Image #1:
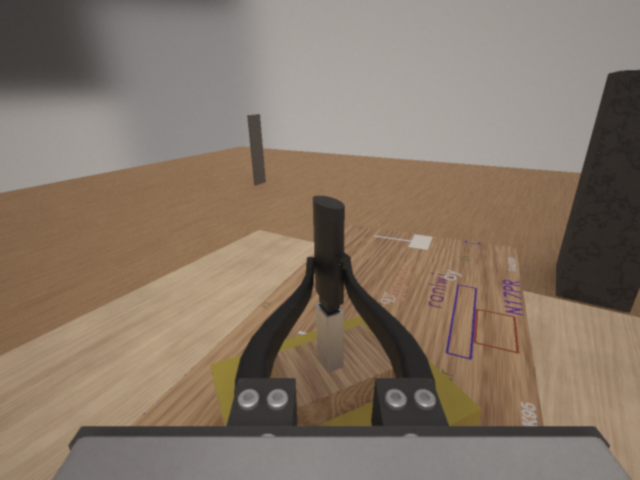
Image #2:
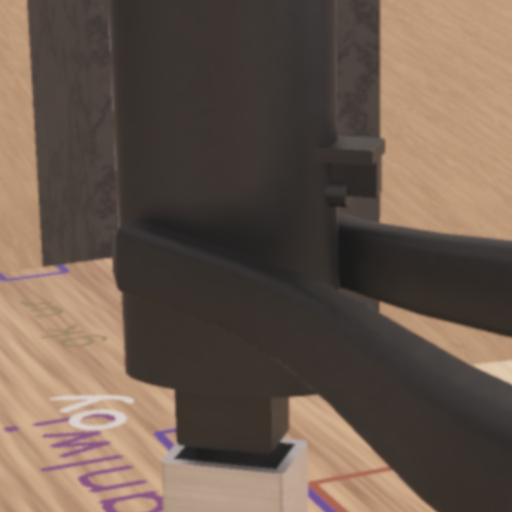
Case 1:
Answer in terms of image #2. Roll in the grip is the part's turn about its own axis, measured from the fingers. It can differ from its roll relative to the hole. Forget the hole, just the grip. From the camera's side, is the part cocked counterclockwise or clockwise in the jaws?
counterclockwise
